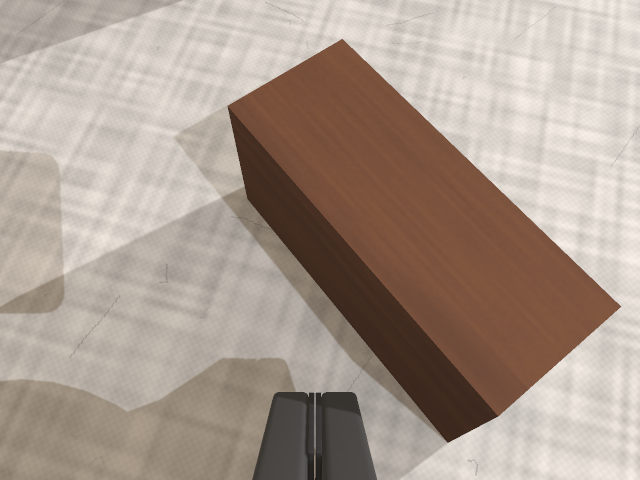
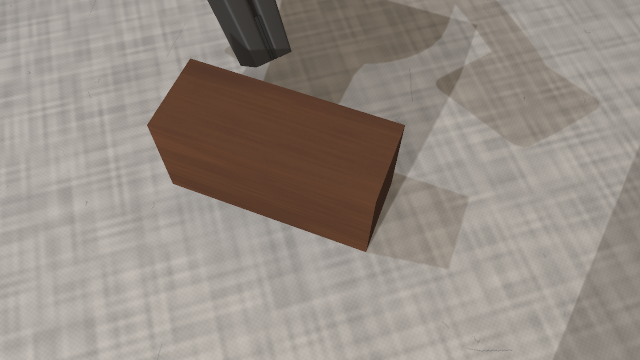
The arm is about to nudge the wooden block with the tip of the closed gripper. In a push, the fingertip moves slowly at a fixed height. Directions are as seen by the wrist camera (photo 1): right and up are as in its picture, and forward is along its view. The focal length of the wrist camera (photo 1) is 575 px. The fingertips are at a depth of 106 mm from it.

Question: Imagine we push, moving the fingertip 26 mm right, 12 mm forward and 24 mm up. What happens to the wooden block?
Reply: It slides, and turns counterclockwise by about 25° (seen from above).
